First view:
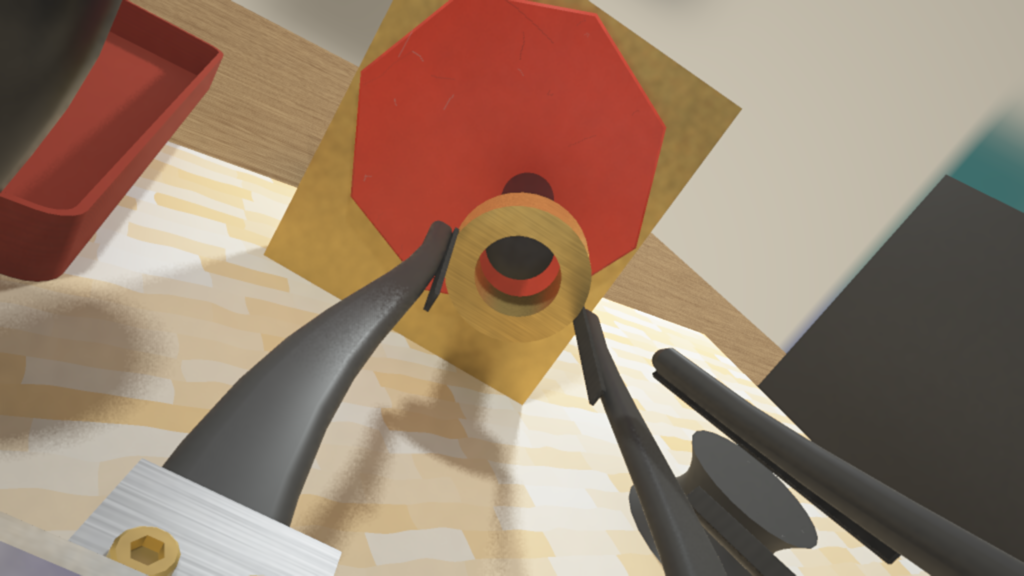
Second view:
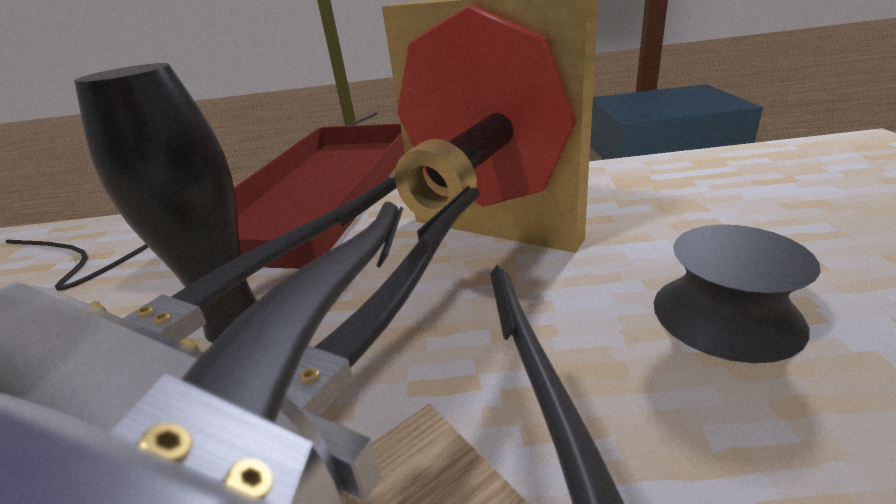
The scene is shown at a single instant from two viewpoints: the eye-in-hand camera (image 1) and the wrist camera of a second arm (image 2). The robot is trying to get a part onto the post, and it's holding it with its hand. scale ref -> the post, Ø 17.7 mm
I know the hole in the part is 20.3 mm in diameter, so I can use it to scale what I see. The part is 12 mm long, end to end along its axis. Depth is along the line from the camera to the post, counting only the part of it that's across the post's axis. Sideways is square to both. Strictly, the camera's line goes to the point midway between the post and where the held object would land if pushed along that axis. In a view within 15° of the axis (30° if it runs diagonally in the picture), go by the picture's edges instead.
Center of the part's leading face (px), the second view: (442, 175)
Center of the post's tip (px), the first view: (520, 247)
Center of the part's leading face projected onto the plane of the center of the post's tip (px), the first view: (520, 256)
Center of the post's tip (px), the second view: (442, 169)
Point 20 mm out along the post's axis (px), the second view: (417, 187)
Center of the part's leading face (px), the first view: (520, 259)
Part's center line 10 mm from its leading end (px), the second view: (430, 185)

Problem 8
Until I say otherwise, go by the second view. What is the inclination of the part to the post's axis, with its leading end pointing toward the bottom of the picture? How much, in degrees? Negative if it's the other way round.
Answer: -2

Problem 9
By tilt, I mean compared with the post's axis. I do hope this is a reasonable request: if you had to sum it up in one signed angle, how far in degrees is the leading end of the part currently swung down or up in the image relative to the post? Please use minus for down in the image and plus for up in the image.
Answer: +2°

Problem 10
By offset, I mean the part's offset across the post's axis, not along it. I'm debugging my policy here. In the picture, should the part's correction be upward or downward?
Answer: Upward

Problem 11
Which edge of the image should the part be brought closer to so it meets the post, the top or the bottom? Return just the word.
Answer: top
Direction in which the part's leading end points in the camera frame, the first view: [0.05, -0.38, 0.92]
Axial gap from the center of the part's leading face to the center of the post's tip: 0.25 cm
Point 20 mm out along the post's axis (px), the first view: (516, 272)
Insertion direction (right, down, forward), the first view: [0.05, -0.35, 0.94]
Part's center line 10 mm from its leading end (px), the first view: (518, 273)
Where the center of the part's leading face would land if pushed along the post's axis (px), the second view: (445, 173)

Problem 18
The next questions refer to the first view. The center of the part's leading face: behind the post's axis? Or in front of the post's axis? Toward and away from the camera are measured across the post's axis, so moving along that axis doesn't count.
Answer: Behind
